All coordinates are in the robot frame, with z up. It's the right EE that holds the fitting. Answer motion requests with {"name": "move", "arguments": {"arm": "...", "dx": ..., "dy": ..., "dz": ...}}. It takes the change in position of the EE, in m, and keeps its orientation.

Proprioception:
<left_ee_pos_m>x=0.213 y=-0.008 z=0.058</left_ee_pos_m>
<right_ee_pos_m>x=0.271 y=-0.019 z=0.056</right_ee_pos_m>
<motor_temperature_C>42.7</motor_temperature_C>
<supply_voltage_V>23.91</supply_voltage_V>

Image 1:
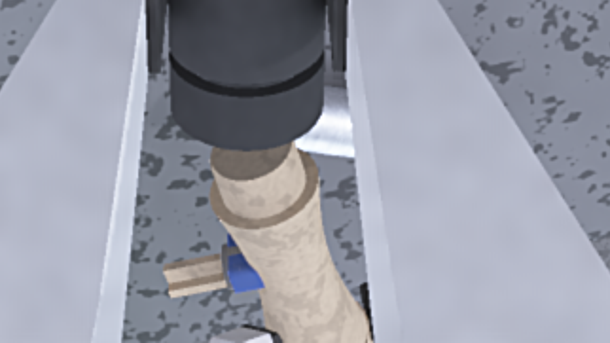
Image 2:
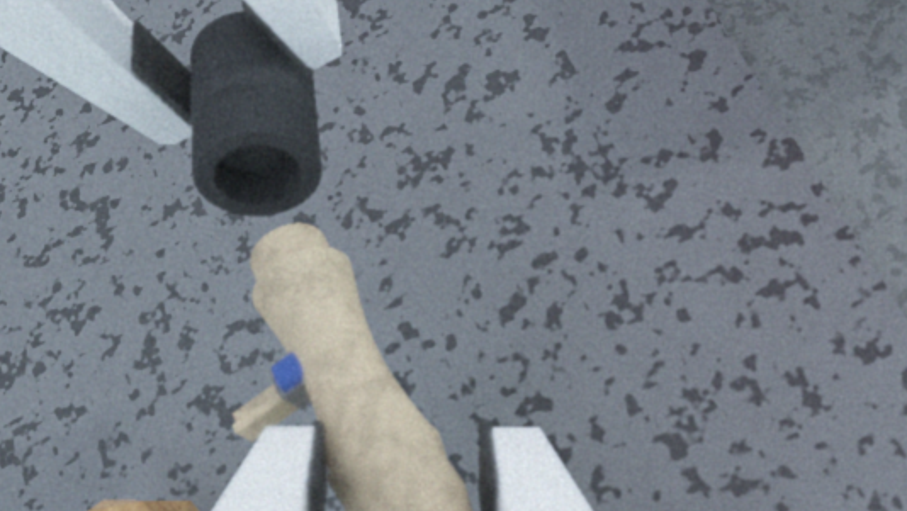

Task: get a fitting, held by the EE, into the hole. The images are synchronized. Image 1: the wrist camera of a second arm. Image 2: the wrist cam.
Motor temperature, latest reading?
42.7 C

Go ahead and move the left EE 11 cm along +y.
{"name": "move", "arguments": {"arm": "left", "dx": 0.000, "dy": 0.110, "dz": 0.000}}
